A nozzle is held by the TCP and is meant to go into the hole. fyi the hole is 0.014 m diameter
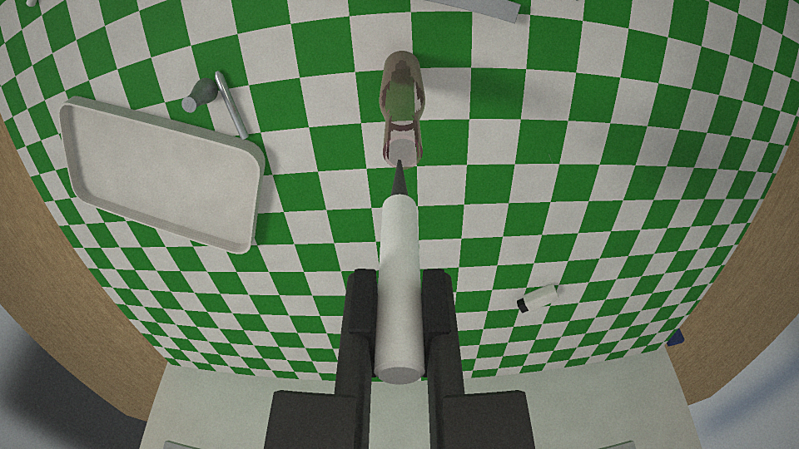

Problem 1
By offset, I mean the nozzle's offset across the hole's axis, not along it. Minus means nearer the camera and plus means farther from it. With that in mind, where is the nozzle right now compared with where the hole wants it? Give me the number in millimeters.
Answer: -0.9 mm

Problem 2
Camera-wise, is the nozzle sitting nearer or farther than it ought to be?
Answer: nearer

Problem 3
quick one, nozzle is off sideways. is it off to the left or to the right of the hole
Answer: to the left
